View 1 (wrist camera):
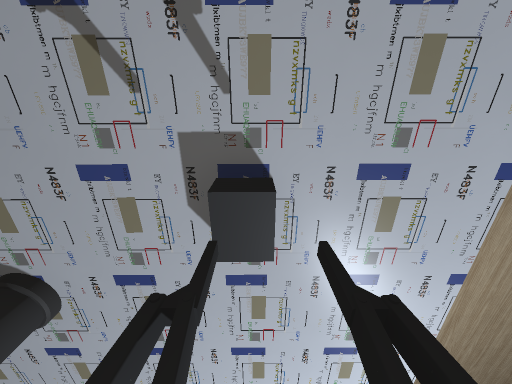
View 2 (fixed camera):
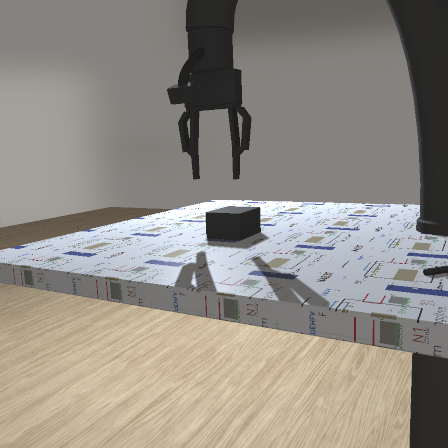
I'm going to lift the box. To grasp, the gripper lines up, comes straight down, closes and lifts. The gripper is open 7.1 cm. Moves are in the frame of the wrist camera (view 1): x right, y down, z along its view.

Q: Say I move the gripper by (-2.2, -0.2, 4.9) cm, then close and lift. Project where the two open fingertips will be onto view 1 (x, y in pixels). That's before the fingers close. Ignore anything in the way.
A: (204, 231) and (279, 232)

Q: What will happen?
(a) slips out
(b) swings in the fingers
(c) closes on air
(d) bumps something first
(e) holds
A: c

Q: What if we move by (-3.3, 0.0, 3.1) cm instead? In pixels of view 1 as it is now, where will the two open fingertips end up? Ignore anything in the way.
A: (186, 237) and (268, 238)

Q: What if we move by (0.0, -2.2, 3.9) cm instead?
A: (226, 211) and (304, 211)
